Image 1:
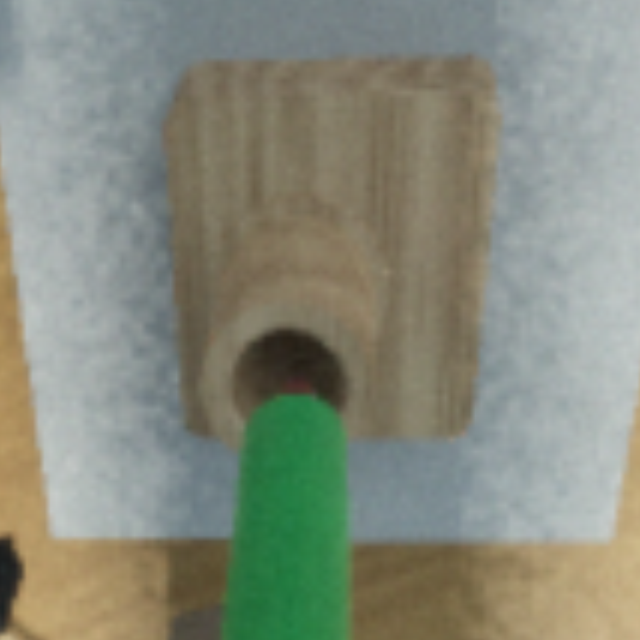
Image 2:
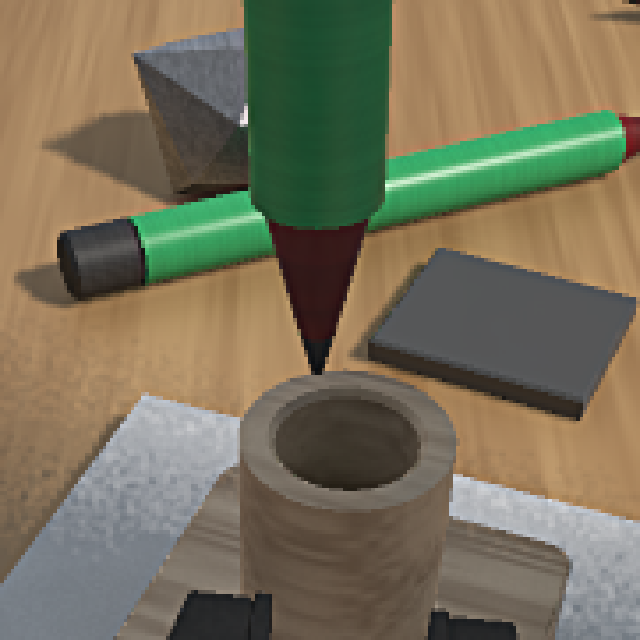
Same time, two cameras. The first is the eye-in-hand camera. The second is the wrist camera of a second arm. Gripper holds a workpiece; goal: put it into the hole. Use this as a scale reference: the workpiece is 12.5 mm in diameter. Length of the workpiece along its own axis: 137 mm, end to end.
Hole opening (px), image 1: (286, 389)
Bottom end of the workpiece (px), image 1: (297, 378)
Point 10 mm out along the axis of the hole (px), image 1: (281, 425)
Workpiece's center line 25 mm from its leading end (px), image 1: (293, 468)
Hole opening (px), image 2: (347, 436)
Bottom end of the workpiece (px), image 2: (317, 371)
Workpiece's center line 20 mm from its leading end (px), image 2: (317, 187)
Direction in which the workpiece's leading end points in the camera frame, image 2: [0.02, 0.70, 0.71]
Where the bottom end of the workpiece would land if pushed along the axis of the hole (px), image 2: (315, 417)
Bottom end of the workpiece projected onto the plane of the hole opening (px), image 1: (299, 358)
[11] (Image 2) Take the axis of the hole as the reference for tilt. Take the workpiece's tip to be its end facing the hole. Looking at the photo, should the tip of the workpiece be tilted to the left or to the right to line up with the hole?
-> To the left.
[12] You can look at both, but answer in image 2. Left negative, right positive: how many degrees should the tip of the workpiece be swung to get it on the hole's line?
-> -2°
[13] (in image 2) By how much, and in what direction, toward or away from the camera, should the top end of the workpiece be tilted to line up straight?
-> 2° toward the camera
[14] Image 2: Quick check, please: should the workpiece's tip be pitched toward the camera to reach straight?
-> No
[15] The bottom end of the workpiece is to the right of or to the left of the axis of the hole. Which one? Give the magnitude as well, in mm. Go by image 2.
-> 3 mm left
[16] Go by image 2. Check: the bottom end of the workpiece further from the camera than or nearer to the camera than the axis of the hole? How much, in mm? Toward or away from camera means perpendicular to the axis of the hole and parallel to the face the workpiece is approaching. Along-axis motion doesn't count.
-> 3 mm further
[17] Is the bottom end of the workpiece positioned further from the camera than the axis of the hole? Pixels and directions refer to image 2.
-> Yes
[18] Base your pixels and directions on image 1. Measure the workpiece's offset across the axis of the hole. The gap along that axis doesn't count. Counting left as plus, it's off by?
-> -1 mm
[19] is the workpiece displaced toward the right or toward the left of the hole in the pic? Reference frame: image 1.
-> toward the right
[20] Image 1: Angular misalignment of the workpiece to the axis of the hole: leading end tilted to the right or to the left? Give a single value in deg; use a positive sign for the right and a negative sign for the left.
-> -1
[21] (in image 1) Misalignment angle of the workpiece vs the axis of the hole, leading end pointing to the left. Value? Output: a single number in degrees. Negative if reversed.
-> 1
